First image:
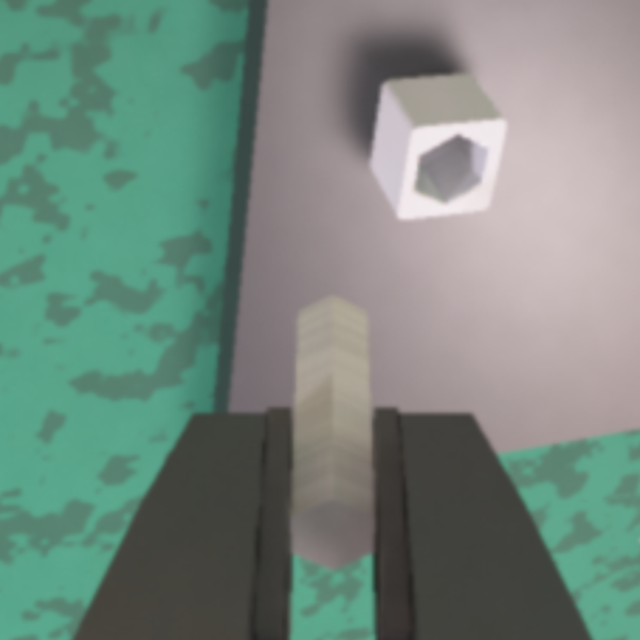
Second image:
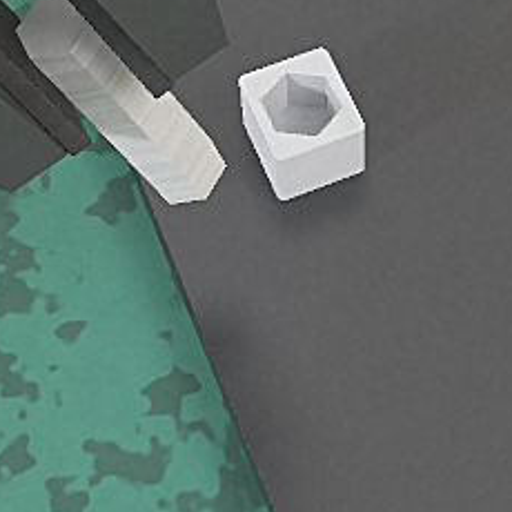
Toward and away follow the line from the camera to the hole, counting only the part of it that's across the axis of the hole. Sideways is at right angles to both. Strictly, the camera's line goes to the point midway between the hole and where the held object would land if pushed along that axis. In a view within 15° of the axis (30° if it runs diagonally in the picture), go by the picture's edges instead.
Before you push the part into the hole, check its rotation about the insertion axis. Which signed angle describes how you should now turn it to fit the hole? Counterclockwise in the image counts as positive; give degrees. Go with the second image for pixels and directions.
-5°
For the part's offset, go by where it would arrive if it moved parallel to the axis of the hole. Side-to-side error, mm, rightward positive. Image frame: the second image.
-14 mm
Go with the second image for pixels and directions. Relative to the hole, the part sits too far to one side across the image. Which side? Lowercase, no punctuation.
left
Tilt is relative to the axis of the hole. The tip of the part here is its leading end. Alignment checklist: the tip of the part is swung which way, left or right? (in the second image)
right
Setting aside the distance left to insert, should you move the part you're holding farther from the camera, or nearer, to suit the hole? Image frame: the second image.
Farther
